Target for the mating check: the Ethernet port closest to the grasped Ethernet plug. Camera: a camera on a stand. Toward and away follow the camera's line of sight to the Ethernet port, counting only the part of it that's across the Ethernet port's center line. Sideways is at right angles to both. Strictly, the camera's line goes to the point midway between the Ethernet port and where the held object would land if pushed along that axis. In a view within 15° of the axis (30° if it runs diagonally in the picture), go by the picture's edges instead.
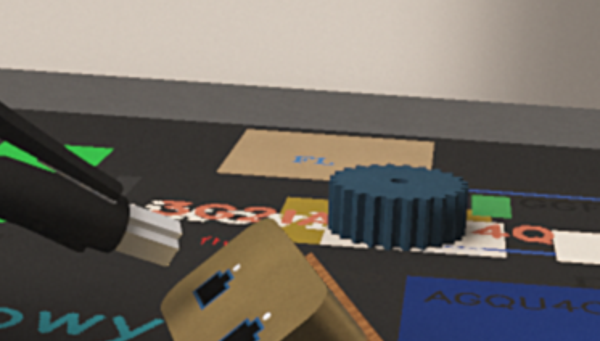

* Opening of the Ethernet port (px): (210, 289)
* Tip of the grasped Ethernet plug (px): (170, 242)
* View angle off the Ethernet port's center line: 68°
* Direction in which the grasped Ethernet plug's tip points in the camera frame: [0.79, 0.30, 0.53]
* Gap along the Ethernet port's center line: 15.6 mm
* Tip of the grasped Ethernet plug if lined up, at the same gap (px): (173, 246)
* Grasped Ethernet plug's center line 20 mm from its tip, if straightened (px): (121, 185)
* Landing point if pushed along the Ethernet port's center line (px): (208, 286)
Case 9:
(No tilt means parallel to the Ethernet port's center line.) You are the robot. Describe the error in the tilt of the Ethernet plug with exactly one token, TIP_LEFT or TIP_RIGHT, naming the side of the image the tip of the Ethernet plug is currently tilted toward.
TIP_RIGHT
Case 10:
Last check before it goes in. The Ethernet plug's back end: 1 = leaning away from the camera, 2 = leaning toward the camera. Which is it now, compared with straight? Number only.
2
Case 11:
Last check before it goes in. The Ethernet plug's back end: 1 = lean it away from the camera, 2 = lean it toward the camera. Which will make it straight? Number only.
1
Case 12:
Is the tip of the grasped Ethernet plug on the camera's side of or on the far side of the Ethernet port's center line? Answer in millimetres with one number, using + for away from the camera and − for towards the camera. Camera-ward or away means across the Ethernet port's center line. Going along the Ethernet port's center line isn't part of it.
3.3
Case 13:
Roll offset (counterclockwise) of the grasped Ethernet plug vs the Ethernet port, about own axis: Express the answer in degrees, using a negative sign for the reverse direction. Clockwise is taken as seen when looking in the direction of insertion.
-20
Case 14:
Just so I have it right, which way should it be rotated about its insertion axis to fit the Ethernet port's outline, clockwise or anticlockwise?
Anticlockwise
